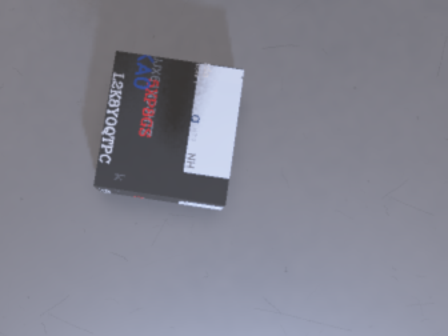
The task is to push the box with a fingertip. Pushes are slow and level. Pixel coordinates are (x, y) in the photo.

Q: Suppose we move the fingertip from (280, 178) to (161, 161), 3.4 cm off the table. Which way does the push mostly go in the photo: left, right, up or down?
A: left

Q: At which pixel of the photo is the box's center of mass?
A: (169, 132)

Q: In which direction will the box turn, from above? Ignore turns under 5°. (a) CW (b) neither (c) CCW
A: a
